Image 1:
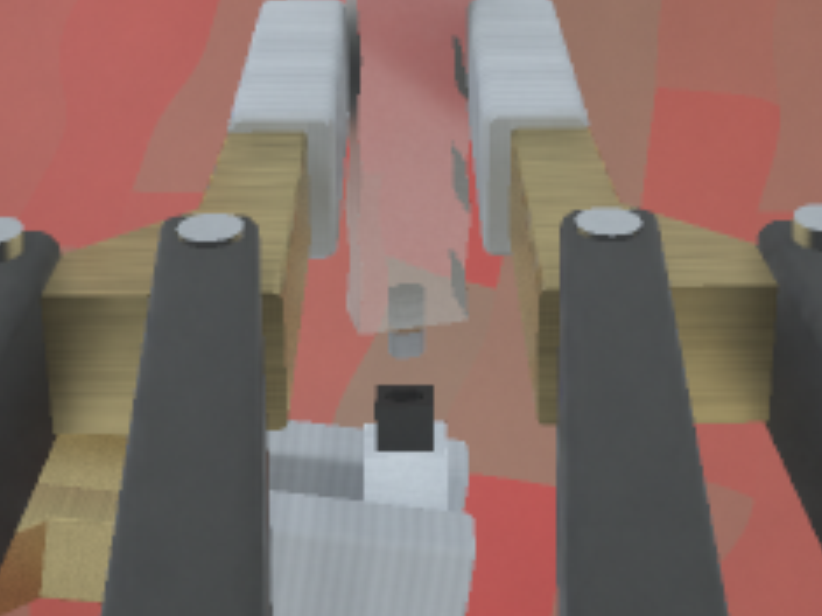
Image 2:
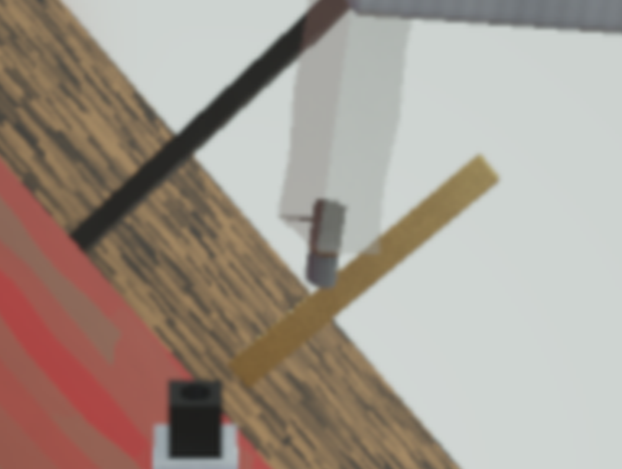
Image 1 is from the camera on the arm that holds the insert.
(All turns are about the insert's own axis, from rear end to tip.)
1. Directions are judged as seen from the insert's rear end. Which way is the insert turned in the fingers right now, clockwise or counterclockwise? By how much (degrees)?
14.8° counterclockwise
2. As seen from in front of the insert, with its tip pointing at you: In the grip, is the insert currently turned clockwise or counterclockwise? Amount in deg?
14.8° clockwise
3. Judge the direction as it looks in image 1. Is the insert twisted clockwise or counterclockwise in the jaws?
Counterclockwise
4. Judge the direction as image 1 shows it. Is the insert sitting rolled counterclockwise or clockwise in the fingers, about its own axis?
Counterclockwise
